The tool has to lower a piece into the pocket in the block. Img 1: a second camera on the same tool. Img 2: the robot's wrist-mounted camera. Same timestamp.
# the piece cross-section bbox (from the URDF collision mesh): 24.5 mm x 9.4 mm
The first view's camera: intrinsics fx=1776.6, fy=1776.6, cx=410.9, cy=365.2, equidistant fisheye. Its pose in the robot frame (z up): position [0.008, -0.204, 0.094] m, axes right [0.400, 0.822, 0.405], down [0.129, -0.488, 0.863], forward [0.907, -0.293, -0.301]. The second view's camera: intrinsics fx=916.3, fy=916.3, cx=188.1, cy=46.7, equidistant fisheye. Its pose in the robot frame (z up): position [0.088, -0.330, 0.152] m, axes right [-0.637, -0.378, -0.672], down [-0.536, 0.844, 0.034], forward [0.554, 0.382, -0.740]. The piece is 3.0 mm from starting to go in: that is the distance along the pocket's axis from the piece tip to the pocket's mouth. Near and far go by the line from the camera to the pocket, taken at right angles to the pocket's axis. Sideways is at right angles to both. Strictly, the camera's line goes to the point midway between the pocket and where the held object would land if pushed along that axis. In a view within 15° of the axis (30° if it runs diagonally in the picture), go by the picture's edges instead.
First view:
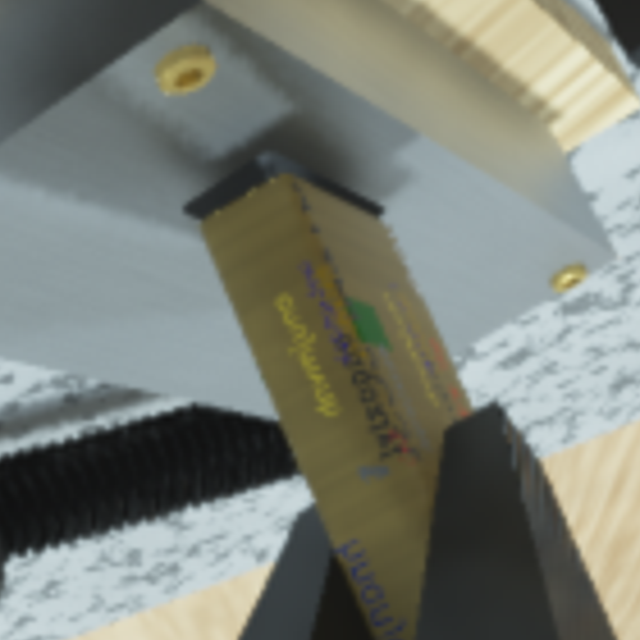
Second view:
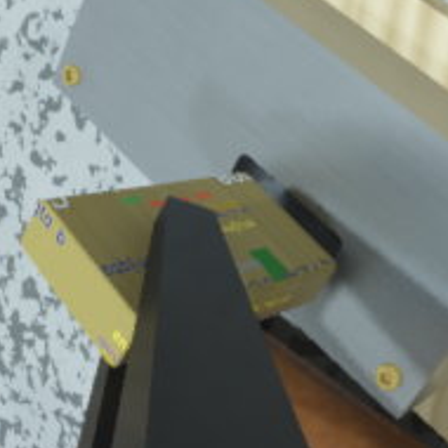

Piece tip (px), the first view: [298, 224]
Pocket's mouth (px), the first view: [289, 210]
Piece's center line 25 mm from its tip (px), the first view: [410, 477]
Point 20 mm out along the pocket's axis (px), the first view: [377, 401]
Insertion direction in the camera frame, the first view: [-0.40, -0.86, 0.30]
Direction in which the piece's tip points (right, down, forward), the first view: [-0.40, -0.88, 0.26]
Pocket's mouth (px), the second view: [279, 216]
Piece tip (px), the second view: [277, 236]
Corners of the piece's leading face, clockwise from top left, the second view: [243, 168], [339, 264], [311, 305], [220, 209]
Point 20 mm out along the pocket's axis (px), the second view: [201, 239]
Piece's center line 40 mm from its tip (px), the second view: [96, 276]
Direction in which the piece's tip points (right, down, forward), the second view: [0.68, 0.01, 0.73]
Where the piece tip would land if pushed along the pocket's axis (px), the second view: [287, 232]
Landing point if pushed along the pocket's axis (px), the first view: [286, 196]
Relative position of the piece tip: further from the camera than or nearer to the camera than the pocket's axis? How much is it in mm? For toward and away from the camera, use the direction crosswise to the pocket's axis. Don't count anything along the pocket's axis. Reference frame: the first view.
Nearer, 3.1 mm
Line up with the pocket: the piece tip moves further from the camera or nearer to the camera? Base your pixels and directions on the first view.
Further
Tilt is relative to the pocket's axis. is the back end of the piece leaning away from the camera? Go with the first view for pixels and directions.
yes
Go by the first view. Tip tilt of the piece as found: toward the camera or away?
As found, the tip is tilted 2.6° toward the camera.
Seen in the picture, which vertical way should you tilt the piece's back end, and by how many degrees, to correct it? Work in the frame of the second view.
Down, 2.7°
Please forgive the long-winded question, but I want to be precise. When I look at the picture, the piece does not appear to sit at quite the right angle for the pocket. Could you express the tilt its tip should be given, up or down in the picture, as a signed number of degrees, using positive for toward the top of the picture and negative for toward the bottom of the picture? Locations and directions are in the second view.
+2.7°
